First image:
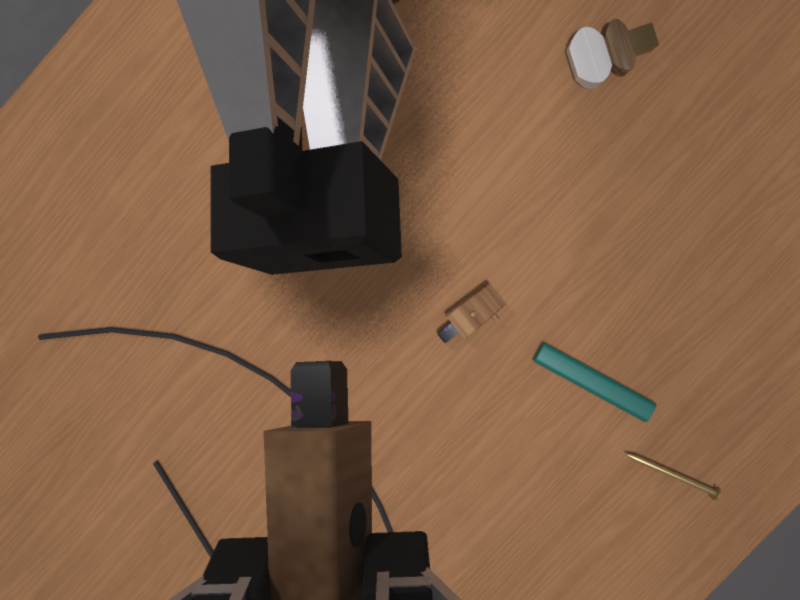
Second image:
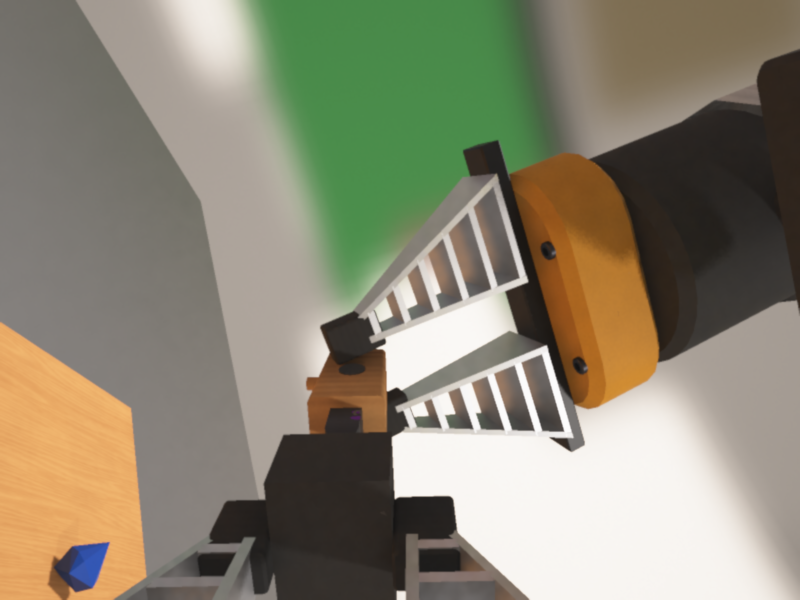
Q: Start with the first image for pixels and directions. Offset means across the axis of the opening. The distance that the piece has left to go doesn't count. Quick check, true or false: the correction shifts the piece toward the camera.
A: True
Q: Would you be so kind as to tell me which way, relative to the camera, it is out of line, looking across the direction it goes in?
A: Away from the camera
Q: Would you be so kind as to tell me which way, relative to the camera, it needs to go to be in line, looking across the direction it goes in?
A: Toward the camera
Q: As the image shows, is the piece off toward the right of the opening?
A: No
